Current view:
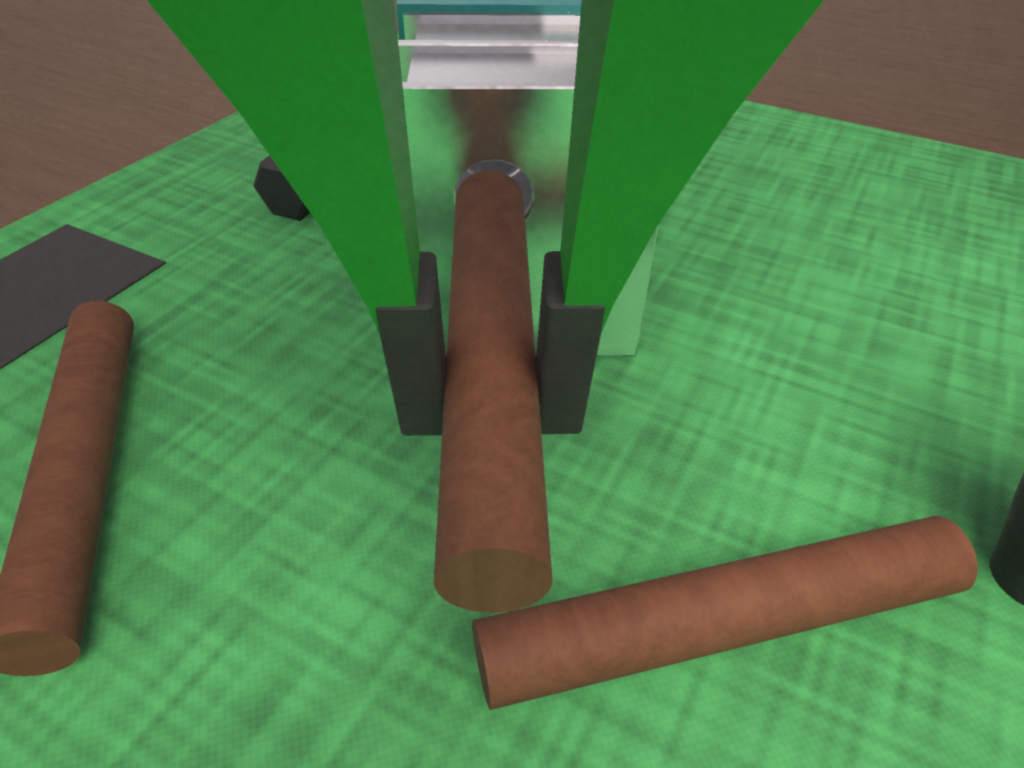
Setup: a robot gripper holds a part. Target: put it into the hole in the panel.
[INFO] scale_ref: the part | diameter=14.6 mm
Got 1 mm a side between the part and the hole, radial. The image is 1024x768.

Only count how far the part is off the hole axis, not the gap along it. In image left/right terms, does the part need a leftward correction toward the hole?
No
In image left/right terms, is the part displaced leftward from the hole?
Yes
